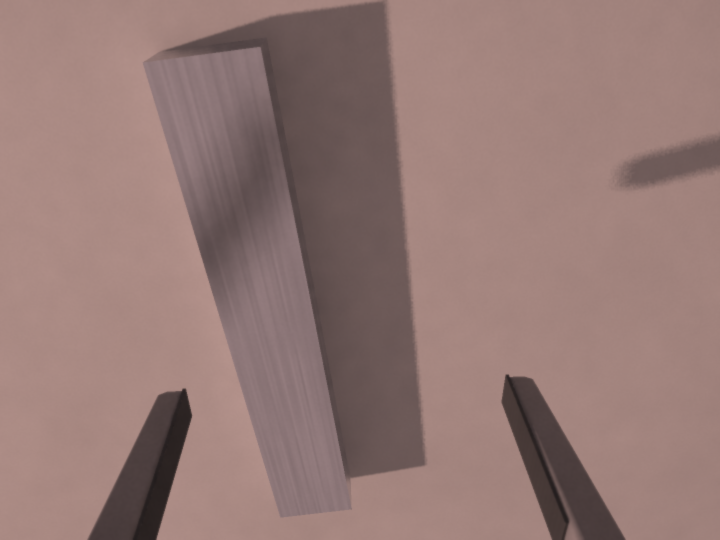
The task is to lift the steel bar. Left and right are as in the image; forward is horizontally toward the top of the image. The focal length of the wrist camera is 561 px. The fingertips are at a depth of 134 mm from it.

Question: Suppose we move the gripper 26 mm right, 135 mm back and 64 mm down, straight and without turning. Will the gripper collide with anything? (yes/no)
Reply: yes
